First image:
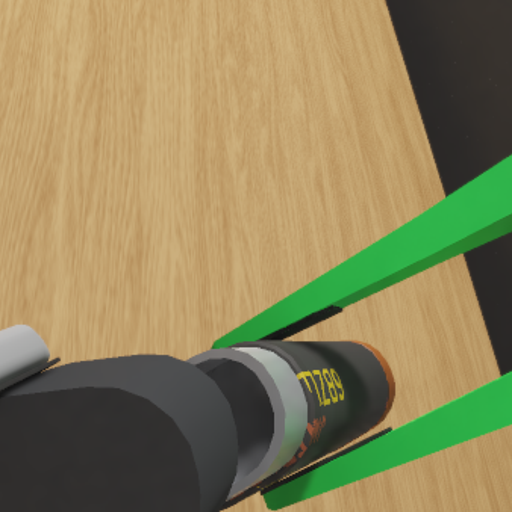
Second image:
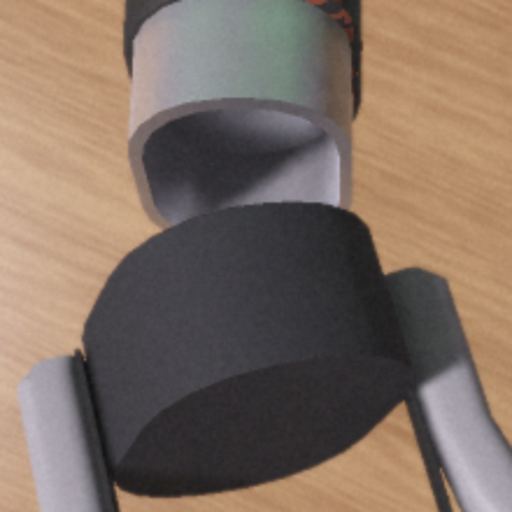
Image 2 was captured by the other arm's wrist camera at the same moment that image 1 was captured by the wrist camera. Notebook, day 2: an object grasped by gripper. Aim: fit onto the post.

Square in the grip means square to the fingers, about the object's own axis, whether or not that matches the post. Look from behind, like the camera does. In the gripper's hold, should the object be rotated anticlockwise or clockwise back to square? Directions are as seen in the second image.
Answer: It should be rotated anticlockwise by 24 degrees.

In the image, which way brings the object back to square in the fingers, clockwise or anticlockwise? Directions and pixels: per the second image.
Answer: anticlockwise

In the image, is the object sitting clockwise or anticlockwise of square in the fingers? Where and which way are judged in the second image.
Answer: clockwise

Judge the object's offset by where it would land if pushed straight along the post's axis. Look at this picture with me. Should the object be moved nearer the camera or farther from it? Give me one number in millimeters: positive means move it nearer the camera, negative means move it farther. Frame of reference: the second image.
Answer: +8 mm

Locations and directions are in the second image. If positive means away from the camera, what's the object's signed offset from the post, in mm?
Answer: +8 mm

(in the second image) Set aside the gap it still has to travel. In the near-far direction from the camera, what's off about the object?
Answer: It's too far from the camera.

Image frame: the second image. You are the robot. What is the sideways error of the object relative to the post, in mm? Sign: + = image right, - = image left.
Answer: -2 mm

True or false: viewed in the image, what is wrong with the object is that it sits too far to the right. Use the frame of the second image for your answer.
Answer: False

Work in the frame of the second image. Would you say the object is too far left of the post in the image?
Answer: Yes

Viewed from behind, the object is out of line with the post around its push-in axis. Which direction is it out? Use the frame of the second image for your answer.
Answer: Clockwise

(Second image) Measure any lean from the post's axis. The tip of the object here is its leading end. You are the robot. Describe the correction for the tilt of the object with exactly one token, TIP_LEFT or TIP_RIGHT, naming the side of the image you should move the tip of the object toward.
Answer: TIP_RIGHT

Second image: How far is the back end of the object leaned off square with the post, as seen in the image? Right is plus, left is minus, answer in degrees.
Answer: 15°
